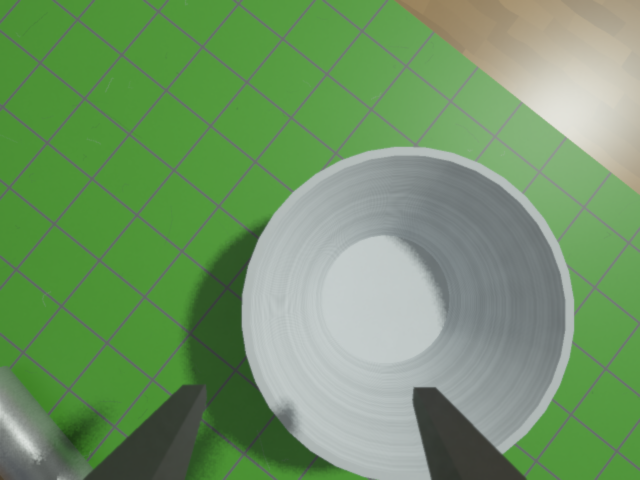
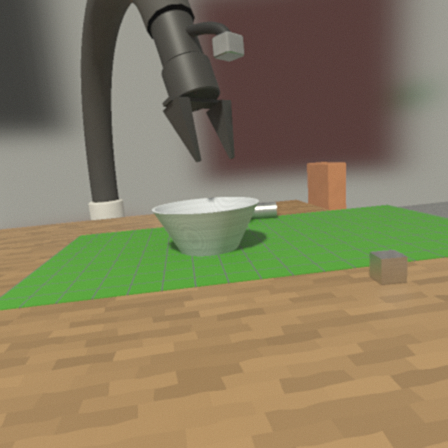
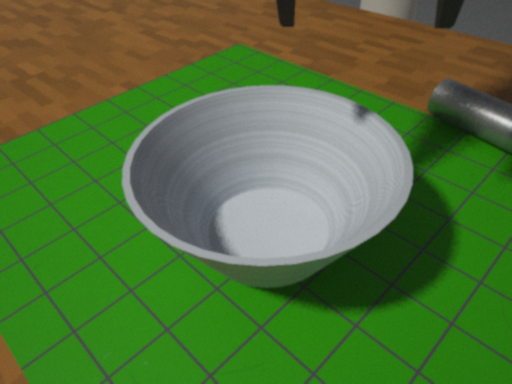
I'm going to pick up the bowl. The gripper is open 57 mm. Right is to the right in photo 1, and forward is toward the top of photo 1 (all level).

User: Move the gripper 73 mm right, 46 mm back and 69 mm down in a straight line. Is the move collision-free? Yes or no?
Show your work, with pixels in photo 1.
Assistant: Path of the gripper's tip: [310, 392] to [476, 447]
Height above the table: 112 mm to 42 mm
After 99 mm, a finger hits the bowl at [382, 470].
Answer: No
